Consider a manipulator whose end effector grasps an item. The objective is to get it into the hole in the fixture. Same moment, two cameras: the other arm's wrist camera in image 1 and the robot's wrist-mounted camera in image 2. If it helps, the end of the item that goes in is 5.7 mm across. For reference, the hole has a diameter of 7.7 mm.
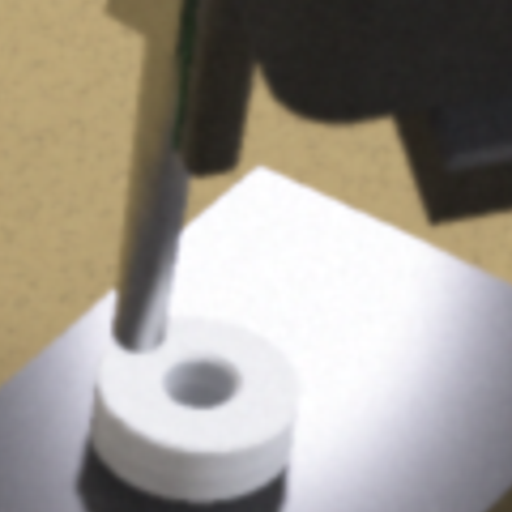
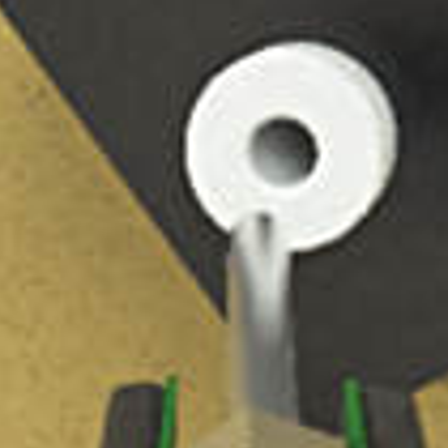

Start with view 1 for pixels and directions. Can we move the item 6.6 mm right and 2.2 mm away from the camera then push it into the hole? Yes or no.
No. Swing the item's tail end 16° away from the camera, pivoting on its leading end. Then make that move, and guide it straight in.
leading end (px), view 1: [139, 330]
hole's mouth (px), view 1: [198, 379]
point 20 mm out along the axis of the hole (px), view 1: [220, 228]
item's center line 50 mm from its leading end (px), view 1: [181, 11]
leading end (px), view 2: [257, 236]
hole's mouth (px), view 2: [281, 154]
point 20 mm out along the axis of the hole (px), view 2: [228, 197]
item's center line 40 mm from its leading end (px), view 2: [260, 411]
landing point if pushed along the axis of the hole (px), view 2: [276, 219]
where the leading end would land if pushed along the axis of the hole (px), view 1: [132, 387]

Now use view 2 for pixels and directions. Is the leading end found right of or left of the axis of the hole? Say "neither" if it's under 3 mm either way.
neither
